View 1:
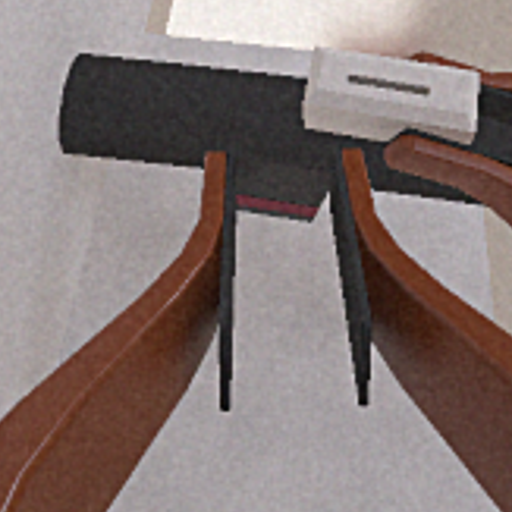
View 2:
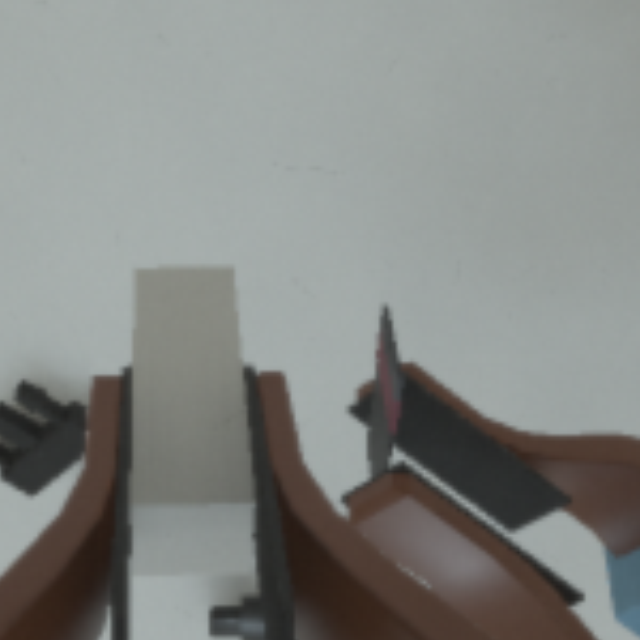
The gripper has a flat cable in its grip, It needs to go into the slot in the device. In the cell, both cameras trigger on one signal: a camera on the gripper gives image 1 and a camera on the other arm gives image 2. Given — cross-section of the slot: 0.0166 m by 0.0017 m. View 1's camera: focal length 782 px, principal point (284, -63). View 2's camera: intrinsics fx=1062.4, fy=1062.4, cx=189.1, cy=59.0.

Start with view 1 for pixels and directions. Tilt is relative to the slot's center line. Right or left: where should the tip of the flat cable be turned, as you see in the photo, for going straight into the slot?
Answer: right
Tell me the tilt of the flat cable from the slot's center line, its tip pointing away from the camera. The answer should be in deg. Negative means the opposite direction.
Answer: 0.4
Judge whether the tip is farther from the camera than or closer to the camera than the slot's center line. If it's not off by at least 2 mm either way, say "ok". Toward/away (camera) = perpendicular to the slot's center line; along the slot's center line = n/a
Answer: closer
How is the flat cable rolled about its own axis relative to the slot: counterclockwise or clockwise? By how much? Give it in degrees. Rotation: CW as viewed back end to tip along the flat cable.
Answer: counterclockwise, 3.9°
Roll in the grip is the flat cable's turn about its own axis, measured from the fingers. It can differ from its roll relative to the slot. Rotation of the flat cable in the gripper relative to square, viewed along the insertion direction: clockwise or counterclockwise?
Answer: Clockwise
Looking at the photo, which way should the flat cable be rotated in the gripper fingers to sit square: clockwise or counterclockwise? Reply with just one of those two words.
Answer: counterclockwise
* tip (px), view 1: (269, 213)
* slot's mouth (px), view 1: (387, 84)
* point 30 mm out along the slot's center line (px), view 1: (401, 11)
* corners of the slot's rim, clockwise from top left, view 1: (347, 73), (429, 87), (428, 95), (346, 81)
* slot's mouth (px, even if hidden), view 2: (191, 447)
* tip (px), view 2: (392, 339)
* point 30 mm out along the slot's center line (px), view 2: (188, 575)
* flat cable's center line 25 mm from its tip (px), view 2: (375, 465)
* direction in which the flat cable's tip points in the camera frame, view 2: [0.02, -0.90, -0.44]
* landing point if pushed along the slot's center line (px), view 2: (393, 333)
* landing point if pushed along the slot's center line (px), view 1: (269, 215)
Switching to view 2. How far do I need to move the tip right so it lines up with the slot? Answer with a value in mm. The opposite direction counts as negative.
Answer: -25.3
